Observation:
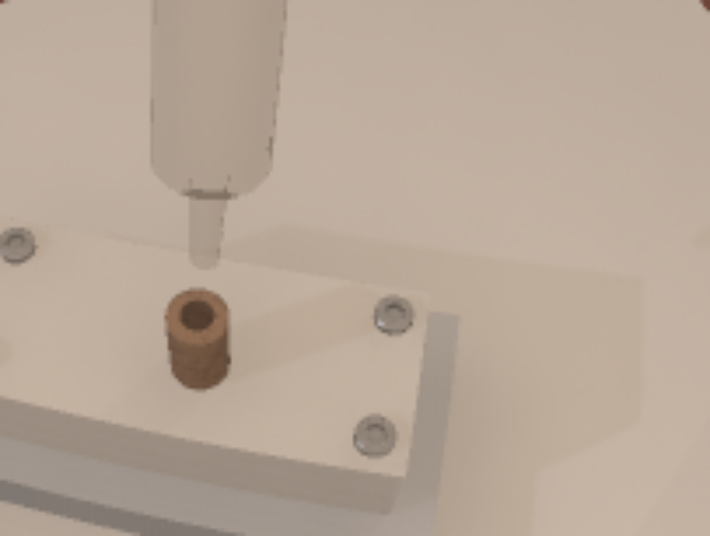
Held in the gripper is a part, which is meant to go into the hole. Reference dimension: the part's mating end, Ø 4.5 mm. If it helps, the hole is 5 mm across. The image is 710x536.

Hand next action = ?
Tilt the part's rear end 4.3° left and 13.9° closer to the camera, pivoting on its tip. Move the part 1.5 mm left. Then guide it straight in.
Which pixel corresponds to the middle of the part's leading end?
(205, 259)
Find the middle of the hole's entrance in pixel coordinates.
(197, 315)
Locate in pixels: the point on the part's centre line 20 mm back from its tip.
(212, 140)
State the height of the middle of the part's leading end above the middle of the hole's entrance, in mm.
15.7
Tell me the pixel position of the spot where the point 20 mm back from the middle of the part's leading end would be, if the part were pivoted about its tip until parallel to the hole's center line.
(201, 171)
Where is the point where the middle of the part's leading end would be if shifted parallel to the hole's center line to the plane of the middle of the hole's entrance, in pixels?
(207, 315)
